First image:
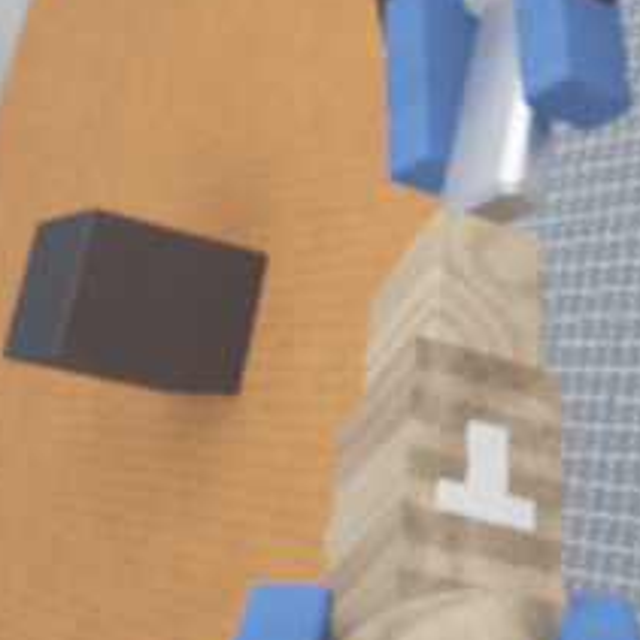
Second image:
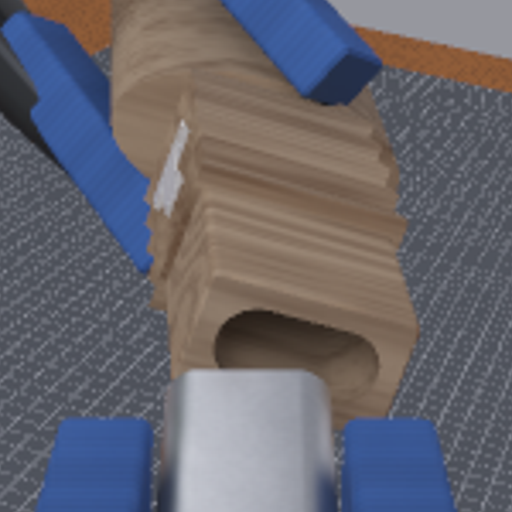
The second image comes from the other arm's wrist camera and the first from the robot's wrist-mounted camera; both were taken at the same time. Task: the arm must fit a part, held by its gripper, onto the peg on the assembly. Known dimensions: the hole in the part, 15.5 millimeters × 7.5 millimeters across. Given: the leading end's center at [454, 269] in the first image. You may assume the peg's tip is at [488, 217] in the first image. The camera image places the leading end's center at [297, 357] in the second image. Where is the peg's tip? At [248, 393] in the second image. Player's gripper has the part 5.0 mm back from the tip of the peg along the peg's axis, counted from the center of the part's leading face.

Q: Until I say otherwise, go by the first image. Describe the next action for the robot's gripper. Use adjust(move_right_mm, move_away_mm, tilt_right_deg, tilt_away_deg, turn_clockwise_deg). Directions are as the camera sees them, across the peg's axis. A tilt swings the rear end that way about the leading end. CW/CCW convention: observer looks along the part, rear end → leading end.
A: adjust(2.4, -3.6, -7, 1, 19)

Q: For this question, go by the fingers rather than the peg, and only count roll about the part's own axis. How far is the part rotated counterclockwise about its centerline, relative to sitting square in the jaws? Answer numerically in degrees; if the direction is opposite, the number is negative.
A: -22
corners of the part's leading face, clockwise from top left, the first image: [440, 204], [545, 236], [468, 327], [369, 300]
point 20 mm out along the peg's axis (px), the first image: [457, 378]
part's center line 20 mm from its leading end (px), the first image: [445, 437]
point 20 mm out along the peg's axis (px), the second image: [250, 258]
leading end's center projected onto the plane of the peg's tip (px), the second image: [298, 394]
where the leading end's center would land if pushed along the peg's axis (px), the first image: [462, 231]
